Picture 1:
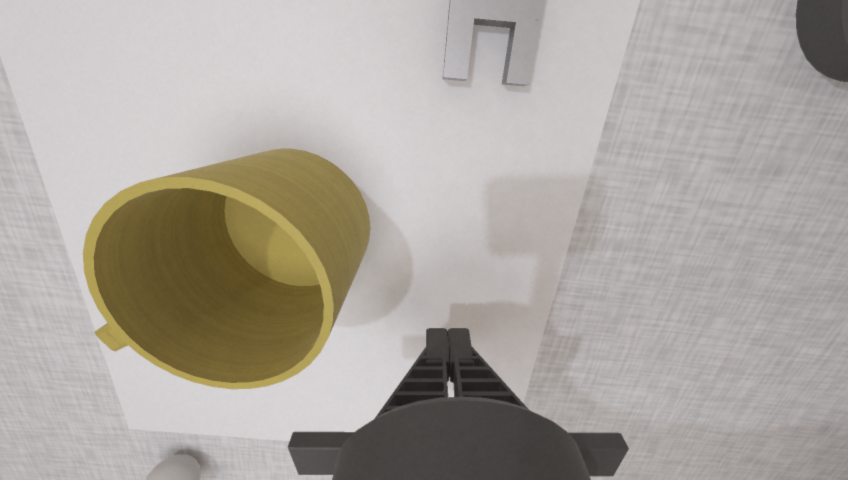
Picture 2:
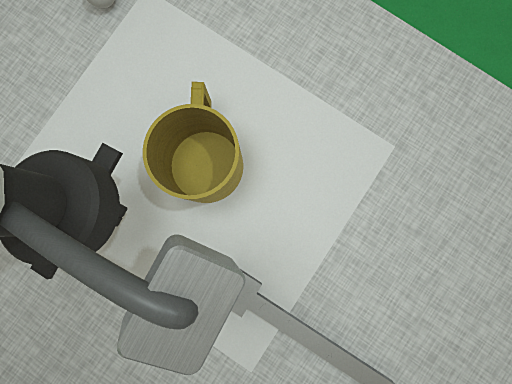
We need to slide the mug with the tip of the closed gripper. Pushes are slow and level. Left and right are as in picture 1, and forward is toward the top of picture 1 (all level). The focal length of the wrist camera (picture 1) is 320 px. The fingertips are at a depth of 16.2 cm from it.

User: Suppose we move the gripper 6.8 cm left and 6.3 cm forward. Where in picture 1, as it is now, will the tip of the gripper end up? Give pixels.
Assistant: (294, 218)

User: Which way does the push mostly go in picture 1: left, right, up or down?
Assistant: left

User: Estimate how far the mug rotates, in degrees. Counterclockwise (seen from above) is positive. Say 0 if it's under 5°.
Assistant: 36

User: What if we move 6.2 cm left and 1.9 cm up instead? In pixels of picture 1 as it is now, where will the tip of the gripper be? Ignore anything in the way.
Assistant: (312, 364)

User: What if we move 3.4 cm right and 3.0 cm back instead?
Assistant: (508, 383)

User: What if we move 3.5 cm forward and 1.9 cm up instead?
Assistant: (452, 298)

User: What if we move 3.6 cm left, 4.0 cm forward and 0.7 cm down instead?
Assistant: (374, 260)

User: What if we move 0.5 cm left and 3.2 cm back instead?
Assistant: (437, 386)

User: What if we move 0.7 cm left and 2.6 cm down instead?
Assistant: (431, 309)

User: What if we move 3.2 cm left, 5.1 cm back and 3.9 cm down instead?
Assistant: (394, 361)
